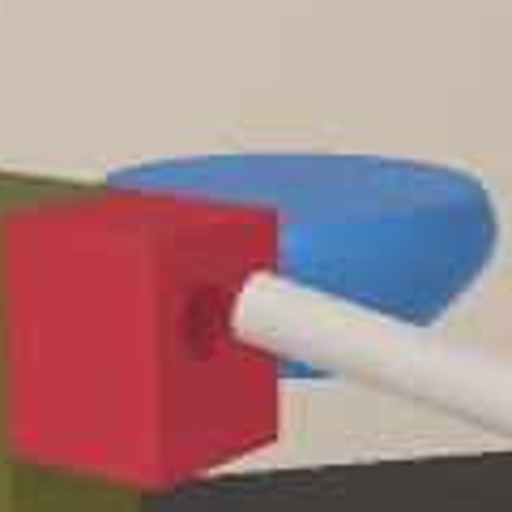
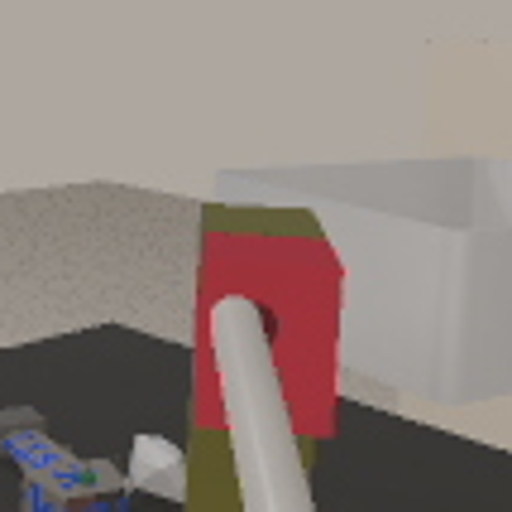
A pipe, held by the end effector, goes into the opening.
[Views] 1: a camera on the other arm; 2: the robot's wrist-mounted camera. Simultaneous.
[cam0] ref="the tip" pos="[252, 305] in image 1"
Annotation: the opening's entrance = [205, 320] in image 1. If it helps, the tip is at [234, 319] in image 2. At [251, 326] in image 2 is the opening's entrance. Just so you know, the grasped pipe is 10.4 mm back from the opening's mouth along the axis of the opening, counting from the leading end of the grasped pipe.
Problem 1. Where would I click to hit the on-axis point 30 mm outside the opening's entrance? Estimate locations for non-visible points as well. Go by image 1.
[401, 355]
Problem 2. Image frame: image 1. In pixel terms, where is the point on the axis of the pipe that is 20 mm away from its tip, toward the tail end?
[392, 356]
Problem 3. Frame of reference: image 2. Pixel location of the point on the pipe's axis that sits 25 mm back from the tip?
[251, 394]
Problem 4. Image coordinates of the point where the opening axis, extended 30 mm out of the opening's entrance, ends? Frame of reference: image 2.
[259, 379]
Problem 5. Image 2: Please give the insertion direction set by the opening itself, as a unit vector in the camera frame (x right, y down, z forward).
[0.11, -0.14, 0.98]
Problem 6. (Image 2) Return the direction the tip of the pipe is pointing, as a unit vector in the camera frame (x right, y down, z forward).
[0.02, -0.33, 0.94]
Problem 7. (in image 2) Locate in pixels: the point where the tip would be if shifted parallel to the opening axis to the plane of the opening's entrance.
[232, 303]
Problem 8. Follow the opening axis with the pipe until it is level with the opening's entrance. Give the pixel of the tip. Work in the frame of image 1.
[187, 294]
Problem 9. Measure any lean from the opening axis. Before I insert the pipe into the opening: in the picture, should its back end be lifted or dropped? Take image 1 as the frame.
Lifted
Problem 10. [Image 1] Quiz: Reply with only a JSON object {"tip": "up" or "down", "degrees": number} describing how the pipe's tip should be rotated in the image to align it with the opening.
{"tip": "down", "degrees": 9}
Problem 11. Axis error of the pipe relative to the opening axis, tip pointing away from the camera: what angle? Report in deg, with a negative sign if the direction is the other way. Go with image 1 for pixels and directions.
-8
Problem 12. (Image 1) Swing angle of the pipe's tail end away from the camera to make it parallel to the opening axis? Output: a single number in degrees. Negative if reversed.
-8
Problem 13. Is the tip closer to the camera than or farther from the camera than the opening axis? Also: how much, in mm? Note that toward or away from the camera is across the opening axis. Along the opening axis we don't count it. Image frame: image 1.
4.7 mm closer
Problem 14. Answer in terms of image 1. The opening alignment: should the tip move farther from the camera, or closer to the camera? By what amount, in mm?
4.7 mm farther
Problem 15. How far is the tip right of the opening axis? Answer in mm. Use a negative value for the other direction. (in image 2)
-2.8
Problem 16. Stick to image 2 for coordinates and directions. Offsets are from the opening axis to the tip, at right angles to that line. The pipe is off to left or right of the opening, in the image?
Left
